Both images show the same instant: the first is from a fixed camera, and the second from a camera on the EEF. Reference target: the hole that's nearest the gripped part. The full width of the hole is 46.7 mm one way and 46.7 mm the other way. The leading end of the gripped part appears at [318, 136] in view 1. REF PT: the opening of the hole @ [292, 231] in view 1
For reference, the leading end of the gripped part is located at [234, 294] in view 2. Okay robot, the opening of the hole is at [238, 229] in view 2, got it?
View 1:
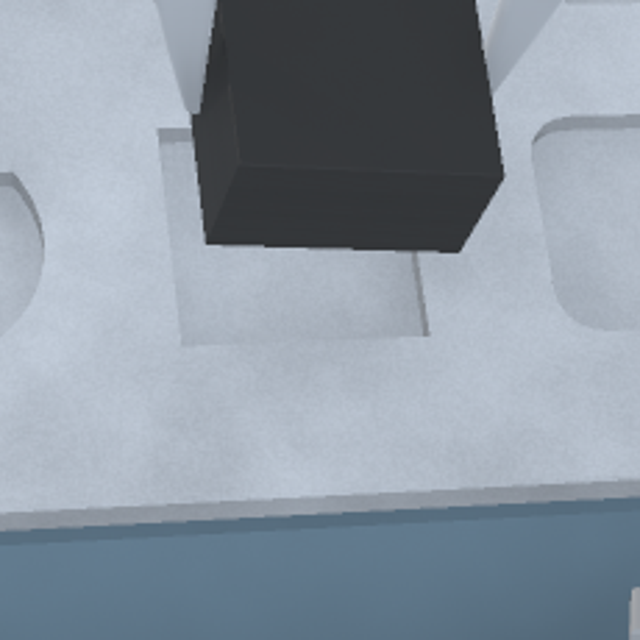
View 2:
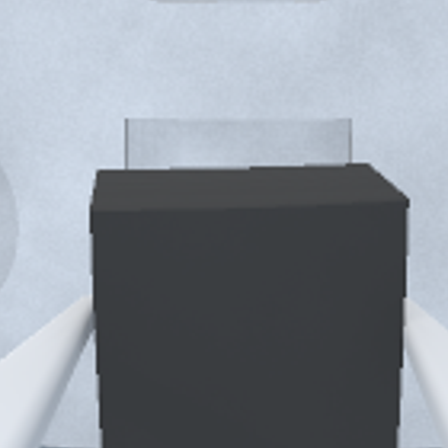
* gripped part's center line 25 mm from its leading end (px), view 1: [356, 52]
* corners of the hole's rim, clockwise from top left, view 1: [157, 128], [397, 122], [429, 336], [181, 346]
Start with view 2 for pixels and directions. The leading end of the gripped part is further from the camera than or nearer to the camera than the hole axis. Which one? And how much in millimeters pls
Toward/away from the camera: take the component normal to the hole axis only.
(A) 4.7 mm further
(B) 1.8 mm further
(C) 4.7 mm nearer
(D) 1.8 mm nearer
B
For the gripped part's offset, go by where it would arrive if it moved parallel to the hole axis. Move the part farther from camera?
No
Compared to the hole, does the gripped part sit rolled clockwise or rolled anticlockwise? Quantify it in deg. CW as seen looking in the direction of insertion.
0.0°
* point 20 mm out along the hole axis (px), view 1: [305, 173]
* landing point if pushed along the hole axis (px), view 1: [293, 239]
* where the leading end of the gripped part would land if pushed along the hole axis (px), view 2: [238, 237]
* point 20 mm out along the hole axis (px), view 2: [236, 258]
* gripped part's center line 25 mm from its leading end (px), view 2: [252, 352]
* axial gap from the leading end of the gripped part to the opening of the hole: 34.9 mm
